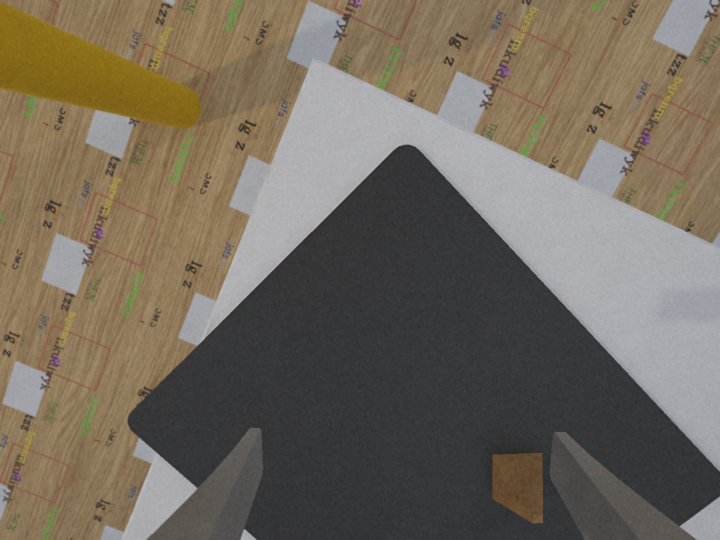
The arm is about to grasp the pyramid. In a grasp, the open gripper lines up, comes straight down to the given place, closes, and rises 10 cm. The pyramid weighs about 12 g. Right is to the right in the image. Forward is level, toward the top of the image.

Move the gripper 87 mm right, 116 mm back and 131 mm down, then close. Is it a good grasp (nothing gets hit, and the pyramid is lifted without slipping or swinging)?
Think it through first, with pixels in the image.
Open fingertips: (448, 501) and (600, 503)
Their height above the table: 30 mm
Way in: clear.
The fingers overlap it by 13 mm from their tips.
Width at the pads: 14 mm
Once gripped, the pads press on it about 20° from head-on.
Weight: about 12 g
Center of mass: (522, 487), 0 mm horizontally from the middle of where it's gripped
The pads can hold that.
Answer: Yes

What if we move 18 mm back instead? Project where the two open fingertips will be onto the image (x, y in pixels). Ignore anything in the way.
(264, 496) and (547, 500)

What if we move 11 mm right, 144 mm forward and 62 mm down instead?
(308, 36) and (549, 35)

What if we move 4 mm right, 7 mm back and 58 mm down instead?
(299, 391) and (512, 394)

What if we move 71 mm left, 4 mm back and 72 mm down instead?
(148, 371) and (346, 373)

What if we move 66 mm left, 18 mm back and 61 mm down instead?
(150, 410) and (355, 412)

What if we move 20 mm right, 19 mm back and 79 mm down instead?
(336, 395) and (530, 397)

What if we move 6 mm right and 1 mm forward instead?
(281, 446) and (571, 450)

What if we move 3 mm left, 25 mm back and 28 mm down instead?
(271, 468) and (513, 471)
